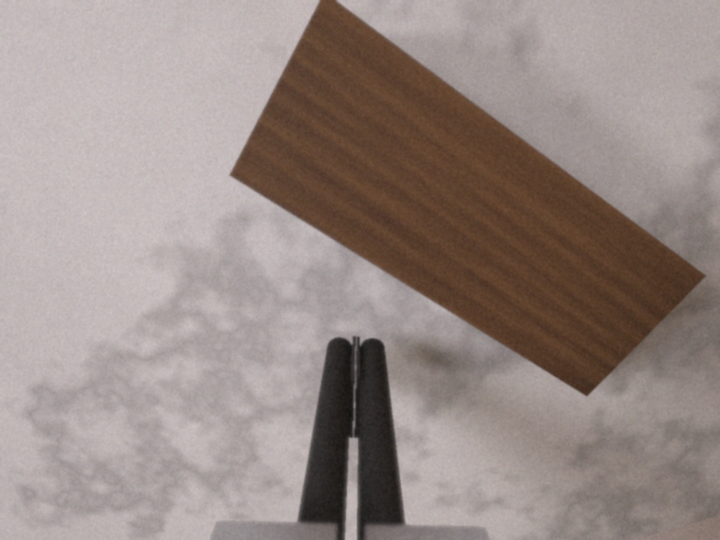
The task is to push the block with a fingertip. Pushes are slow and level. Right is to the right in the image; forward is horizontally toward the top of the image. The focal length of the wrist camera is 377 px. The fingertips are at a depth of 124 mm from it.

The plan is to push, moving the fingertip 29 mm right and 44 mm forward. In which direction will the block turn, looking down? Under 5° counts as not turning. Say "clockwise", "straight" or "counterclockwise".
straight

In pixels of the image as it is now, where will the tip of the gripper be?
(452, 234)

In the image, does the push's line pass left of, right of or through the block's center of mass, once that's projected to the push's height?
Through it

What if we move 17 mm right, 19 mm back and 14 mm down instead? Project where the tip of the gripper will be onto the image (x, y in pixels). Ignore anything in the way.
(401, 387)
